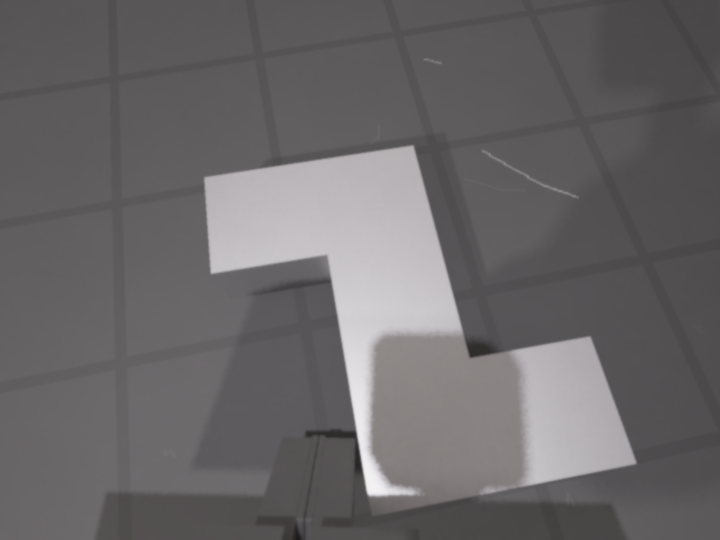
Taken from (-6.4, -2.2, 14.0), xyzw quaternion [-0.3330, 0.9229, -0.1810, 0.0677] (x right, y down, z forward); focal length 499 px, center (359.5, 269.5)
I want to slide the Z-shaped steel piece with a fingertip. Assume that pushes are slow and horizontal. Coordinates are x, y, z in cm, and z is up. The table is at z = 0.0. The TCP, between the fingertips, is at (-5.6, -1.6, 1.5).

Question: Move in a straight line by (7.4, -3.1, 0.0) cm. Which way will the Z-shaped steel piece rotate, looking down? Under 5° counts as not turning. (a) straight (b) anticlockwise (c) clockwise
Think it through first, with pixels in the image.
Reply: The push goes from (319, 473) to (197, 205).
In the image, it goes mostly up.
The center of mass is at (393, 316). Projected to the push's height, it's at (394, 310).
The push's line passes left of the center of mass.
Pushing up, left of the center of mass, turns it clockwise.
Answer: c

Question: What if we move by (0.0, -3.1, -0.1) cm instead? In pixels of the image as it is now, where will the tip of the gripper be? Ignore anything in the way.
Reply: (401, 370)

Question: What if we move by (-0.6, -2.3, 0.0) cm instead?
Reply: (400, 412)

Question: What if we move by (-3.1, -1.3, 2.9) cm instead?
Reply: (492, 535)

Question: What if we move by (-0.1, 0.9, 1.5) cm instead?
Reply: (290, 514)

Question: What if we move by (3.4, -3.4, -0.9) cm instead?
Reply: (311, 293)
